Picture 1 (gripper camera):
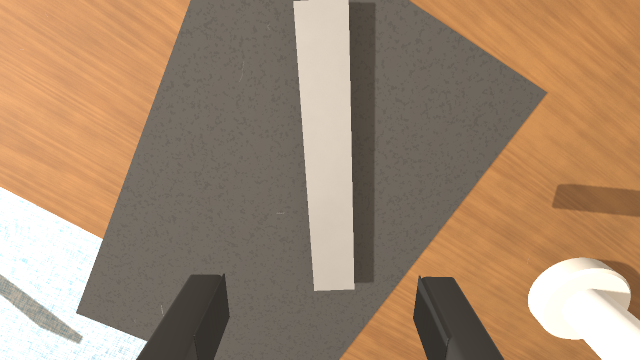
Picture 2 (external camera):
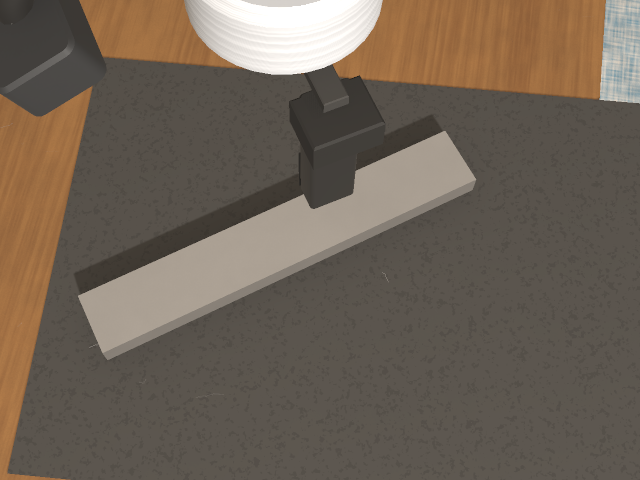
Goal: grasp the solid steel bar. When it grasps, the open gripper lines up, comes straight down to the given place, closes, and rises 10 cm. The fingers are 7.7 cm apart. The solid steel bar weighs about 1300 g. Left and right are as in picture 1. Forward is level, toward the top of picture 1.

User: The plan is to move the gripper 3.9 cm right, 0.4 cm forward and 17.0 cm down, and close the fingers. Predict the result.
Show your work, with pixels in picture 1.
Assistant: Open fingertips: (322, 164) and (406, 165)
Their height above the table: 0.4 cm
Way in: a finger hits the solid steel bar at (321, 156).
Answer: A finger hits the solid steel bar on the way in.
